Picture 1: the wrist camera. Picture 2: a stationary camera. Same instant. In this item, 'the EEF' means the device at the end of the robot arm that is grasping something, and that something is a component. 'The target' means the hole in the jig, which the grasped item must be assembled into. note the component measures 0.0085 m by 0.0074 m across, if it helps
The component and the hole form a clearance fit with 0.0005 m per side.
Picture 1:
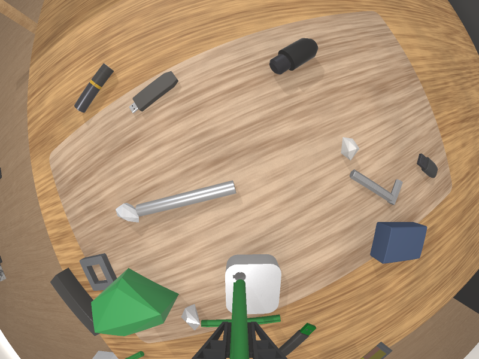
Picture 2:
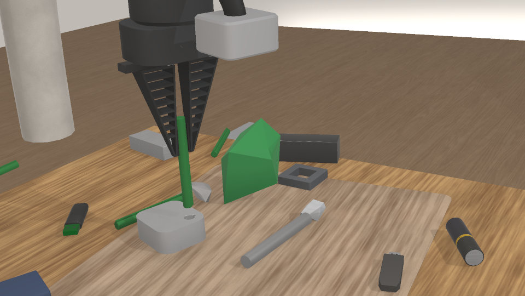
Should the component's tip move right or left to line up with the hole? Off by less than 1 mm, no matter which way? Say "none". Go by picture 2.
none
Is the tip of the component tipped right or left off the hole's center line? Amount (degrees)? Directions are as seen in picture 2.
0°
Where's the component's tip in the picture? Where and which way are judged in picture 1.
(240, 283)
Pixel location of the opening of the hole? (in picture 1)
(240, 276)
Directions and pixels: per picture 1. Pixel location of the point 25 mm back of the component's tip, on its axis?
(240, 303)
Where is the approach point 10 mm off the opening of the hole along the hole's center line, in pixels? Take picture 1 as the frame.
(240, 283)
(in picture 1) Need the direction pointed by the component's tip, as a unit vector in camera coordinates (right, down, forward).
[0.00, -0.04, 1.00]
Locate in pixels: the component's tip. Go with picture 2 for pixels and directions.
(187, 206)
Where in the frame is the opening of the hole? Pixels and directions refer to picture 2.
(189, 217)
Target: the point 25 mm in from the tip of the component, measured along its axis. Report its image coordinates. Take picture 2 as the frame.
(185, 177)
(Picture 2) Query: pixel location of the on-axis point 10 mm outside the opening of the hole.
(188, 206)
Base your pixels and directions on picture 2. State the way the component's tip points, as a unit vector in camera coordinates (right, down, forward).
[0.05, 0.93, 0.35]
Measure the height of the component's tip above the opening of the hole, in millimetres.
9.5
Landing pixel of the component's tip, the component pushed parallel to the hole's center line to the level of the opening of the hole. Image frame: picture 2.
(189, 217)
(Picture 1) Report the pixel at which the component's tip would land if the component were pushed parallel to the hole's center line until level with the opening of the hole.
(240, 277)
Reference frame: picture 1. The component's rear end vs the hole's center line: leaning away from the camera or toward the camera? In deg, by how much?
0°
